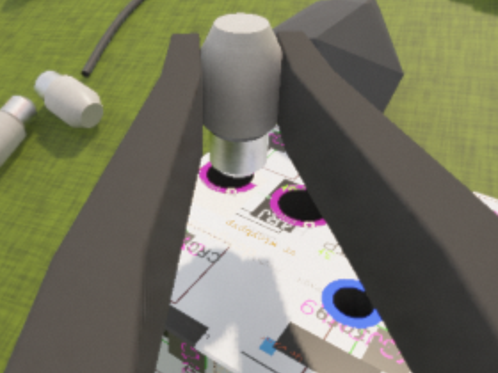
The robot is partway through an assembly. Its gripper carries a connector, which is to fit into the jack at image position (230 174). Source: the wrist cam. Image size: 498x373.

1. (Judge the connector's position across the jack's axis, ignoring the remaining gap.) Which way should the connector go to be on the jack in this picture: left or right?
left
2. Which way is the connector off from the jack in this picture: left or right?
right
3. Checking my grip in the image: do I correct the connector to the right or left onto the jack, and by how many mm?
Left, 2 mm
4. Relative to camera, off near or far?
Near
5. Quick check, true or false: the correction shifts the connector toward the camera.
False
